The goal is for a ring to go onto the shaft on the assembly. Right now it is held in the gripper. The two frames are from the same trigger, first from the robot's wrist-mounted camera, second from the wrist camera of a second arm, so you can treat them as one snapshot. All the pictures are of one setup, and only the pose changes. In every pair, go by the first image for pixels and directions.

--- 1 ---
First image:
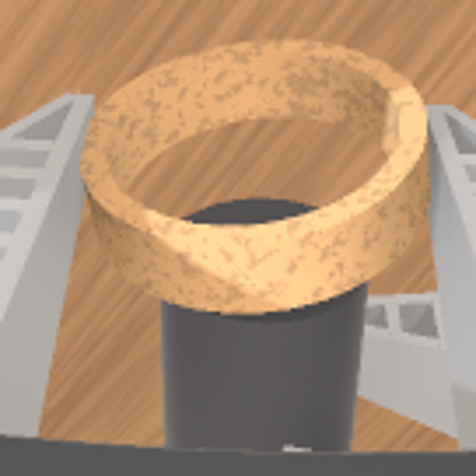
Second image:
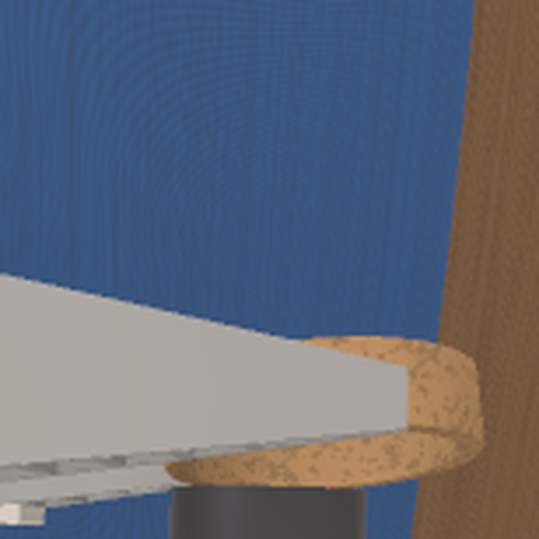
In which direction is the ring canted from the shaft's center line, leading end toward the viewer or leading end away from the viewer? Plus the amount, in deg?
away, 4.9 degrees

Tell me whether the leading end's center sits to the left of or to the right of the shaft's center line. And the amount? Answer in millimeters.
left, 0.6 mm

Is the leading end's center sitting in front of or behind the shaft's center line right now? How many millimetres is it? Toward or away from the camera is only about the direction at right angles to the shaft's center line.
behind, 7.1 mm

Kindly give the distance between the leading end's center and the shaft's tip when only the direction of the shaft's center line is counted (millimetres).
3.6 mm

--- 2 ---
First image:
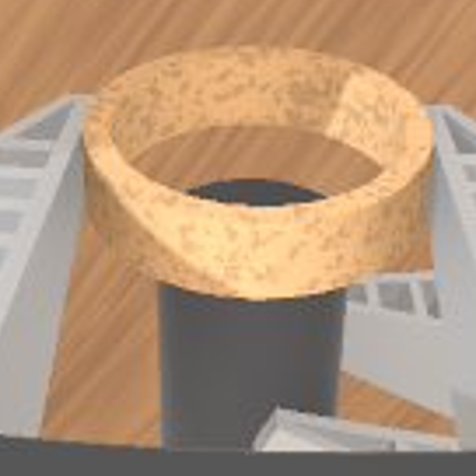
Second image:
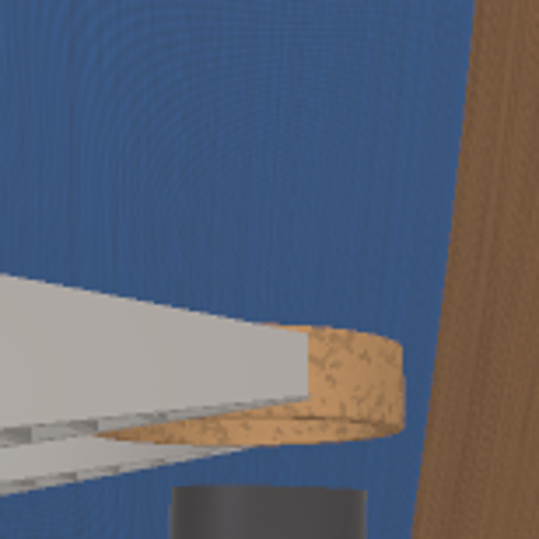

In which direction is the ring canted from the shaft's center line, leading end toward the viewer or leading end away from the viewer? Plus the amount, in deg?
away, 1.5 degrees

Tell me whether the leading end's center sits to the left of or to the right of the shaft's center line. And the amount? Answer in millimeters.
right, 0.2 mm

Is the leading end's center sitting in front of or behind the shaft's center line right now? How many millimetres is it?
in front, 3.3 mm

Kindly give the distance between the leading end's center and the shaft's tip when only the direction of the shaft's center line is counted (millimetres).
7.2 mm

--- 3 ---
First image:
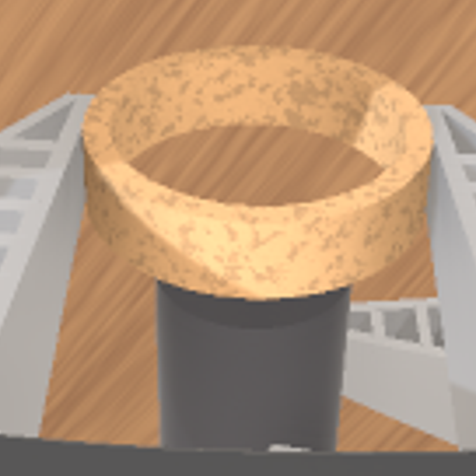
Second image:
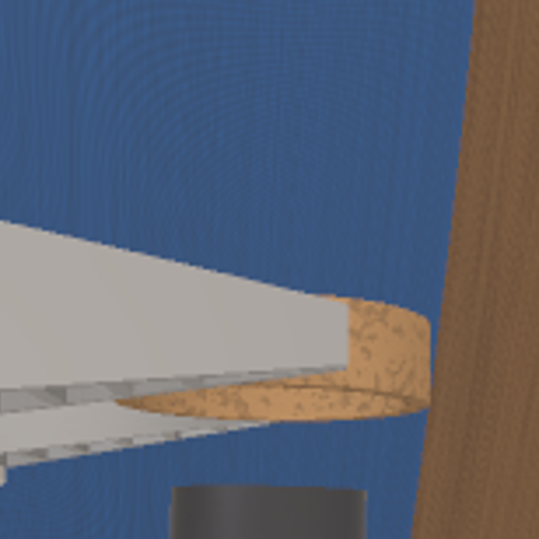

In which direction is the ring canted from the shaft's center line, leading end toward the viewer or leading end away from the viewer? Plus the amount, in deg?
0.0 degrees

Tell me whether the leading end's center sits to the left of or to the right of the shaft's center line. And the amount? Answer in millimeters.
0.0 mm

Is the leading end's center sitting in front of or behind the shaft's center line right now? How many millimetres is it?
0.0 mm

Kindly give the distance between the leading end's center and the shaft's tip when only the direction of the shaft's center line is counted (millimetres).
10.9 mm

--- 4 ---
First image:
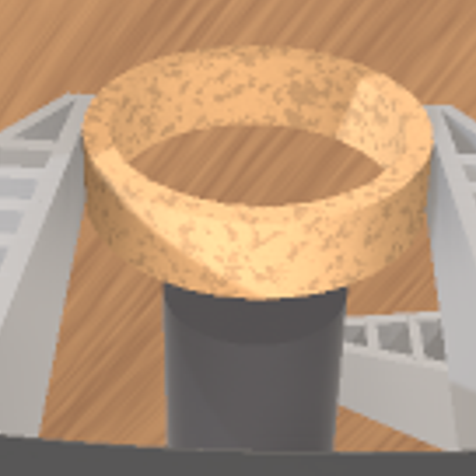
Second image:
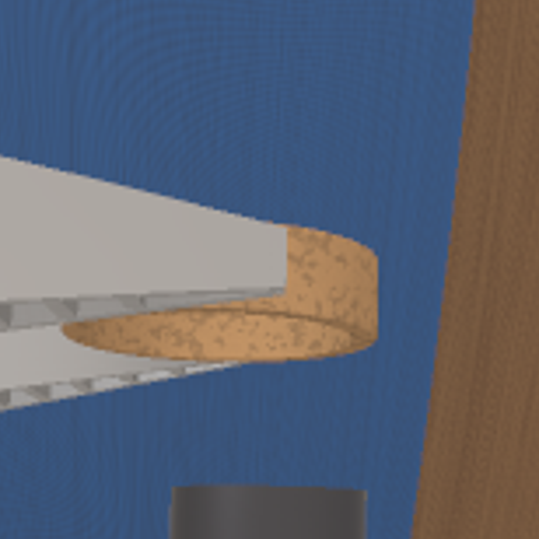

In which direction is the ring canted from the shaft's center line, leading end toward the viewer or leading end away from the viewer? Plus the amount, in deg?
0.0 degrees

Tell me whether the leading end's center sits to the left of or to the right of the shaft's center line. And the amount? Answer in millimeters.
left, 0.3 mm

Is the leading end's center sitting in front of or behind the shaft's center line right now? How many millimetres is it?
in front, 6.8 mm

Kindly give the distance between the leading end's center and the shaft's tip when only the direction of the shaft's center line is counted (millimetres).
19.4 mm

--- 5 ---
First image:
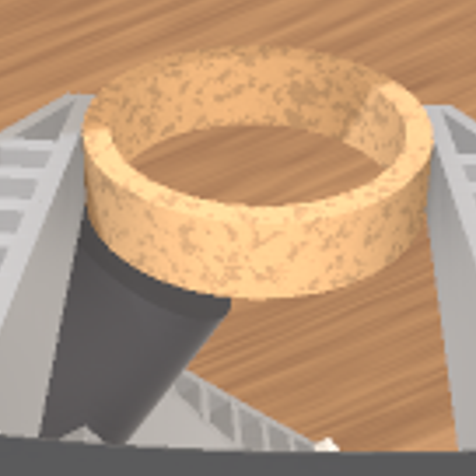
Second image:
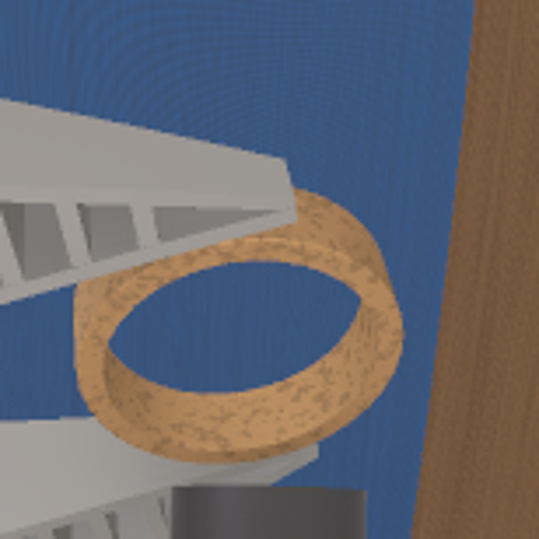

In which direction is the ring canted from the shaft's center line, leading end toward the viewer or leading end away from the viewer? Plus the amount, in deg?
away, 20.9 degrees

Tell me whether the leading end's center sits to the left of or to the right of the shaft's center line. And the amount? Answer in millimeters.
right, 6.4 mm

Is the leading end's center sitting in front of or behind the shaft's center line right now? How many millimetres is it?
in front, 1.8 mm

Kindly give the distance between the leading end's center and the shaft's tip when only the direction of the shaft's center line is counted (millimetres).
15.2 mm
